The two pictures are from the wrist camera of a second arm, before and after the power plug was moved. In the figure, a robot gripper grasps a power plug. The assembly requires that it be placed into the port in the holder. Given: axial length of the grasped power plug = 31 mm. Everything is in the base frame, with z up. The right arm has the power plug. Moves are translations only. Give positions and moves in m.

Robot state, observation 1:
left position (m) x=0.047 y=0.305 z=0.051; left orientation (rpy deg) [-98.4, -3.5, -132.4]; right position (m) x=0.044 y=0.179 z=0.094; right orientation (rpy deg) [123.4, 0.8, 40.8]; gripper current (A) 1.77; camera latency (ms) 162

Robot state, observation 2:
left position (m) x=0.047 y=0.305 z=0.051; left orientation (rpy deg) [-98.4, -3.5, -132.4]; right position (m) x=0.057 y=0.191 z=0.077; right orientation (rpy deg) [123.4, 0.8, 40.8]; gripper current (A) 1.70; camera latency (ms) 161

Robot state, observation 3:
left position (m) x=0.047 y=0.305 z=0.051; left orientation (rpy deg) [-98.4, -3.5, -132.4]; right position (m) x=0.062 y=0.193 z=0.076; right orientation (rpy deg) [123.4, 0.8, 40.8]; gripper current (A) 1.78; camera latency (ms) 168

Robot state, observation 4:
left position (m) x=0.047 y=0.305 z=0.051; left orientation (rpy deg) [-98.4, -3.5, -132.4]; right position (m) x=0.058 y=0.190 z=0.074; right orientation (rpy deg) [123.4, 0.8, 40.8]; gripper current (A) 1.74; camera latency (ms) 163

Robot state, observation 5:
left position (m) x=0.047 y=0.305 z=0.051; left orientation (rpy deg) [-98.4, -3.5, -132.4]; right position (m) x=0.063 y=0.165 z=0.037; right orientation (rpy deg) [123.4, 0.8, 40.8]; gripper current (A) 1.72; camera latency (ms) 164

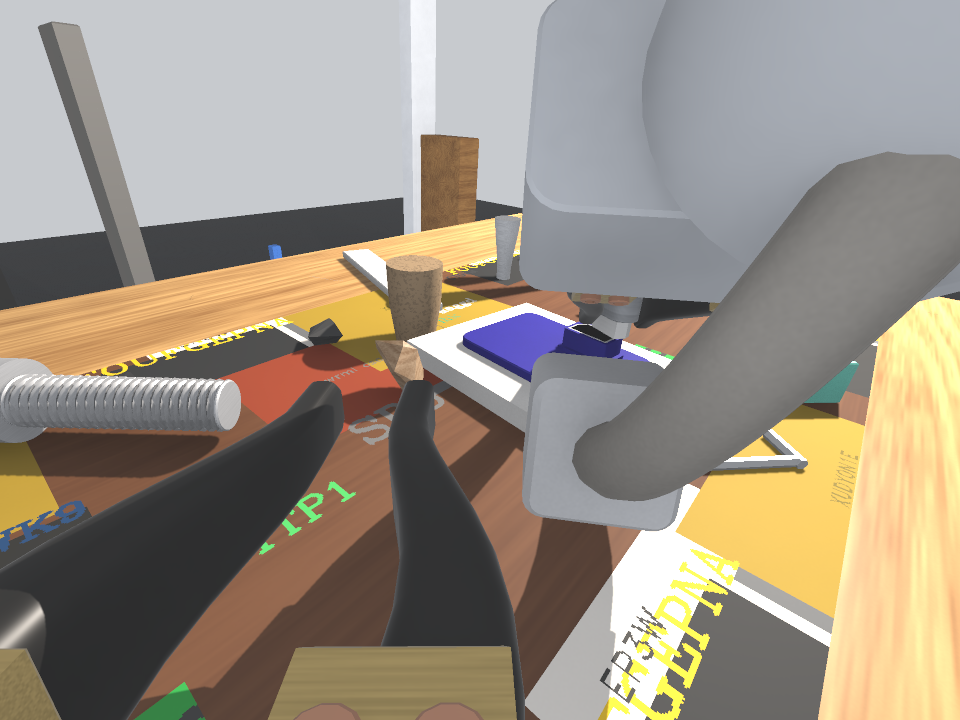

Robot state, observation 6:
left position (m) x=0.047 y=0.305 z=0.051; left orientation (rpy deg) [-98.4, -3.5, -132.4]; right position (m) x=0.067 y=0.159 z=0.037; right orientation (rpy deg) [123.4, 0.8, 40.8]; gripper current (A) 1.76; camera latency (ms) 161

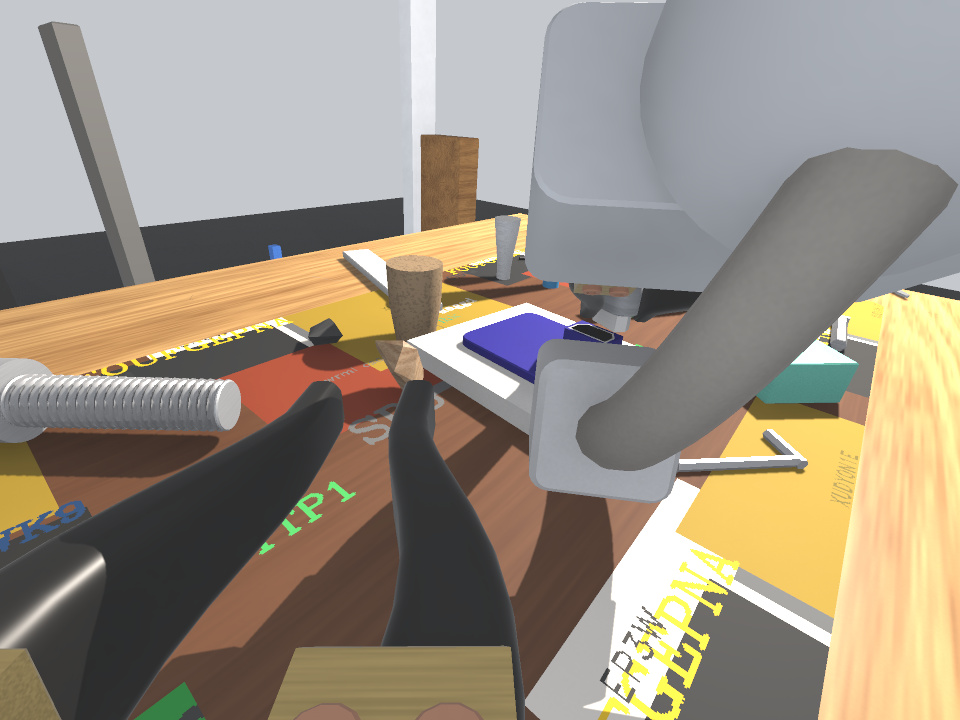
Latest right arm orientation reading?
[123.4, 0.8, 40.8]
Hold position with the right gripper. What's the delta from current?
x=0.000 y=0.000 z=0.000
